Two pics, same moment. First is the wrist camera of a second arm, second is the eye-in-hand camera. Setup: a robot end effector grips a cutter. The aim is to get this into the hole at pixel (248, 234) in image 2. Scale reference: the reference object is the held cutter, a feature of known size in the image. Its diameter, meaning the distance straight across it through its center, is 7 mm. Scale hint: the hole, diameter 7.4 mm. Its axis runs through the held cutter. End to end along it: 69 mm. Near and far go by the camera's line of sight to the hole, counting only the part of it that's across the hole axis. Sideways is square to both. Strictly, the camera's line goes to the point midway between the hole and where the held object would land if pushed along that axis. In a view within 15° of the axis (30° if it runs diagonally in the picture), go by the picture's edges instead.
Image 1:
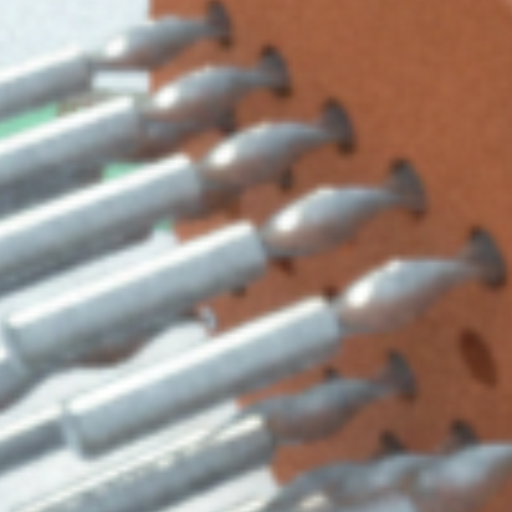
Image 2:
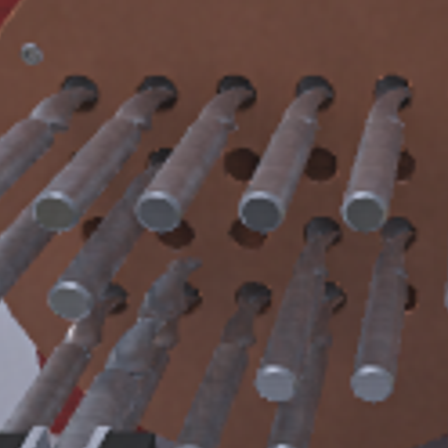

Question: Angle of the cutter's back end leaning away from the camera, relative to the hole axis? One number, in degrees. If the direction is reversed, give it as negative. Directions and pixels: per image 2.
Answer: -1
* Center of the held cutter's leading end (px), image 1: [190, 310]
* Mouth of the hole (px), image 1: [337, 312]
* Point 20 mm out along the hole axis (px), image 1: [211, 365]
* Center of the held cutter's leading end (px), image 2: [185, 264]
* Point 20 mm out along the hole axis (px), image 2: [225, 284]
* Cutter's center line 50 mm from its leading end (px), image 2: [89, 436]
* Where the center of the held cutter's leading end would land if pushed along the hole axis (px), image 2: [210, 219]
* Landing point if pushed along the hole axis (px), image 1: [308, 263]
